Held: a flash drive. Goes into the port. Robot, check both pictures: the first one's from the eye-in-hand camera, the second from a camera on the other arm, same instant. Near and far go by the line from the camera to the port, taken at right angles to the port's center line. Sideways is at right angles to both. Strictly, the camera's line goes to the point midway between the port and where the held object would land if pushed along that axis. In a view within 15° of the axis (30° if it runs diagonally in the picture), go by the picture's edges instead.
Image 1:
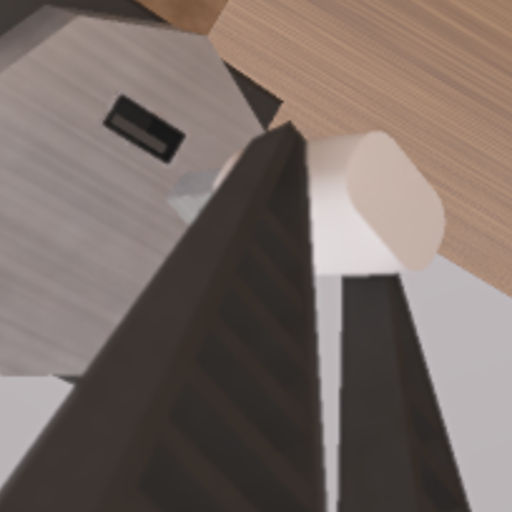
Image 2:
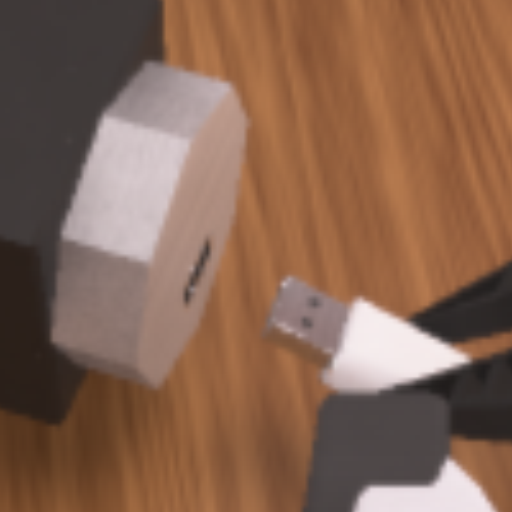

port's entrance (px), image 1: (145, 129)
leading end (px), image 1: (202, 217)
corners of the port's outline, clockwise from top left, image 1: (120, 92), (187, 134), (168, 165), (100, 124)
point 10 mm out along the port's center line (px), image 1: (174, 145)
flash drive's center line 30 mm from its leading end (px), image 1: (364, 203)
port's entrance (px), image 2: (197, 270)
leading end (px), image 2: (274, 305)
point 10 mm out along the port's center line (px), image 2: (253, 287)
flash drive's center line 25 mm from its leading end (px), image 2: (406, 374)
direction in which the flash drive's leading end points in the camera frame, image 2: [-0.87, -0.46, -0.20]
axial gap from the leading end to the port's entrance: 16 mm
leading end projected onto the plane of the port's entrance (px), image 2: (184, 278)
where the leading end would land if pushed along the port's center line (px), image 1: (154, 186)

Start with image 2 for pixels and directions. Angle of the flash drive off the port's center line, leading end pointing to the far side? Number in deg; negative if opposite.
-17

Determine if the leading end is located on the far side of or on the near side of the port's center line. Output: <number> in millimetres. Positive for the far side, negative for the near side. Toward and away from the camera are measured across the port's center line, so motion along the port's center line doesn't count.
-8

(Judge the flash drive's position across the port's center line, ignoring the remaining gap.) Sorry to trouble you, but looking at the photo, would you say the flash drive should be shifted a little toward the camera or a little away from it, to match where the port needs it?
away

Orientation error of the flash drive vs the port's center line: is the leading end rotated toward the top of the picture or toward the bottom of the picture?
up

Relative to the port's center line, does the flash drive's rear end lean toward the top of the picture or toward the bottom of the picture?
down

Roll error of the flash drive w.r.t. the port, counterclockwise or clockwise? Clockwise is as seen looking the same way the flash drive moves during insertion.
clockwise
